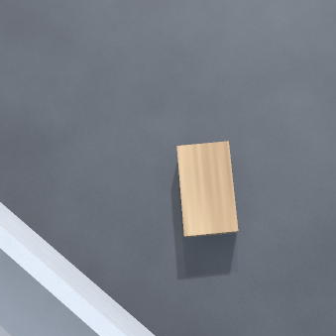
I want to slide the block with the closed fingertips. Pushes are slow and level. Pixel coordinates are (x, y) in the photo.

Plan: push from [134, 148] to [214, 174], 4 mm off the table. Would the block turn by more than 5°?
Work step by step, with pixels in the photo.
In the photo, it goes mostly right.
The center of mass is at [207, 189].
The push's line passes above the center of mass.
Pushing right, above the center of mass, turns it clockwise.
Answer: Yes
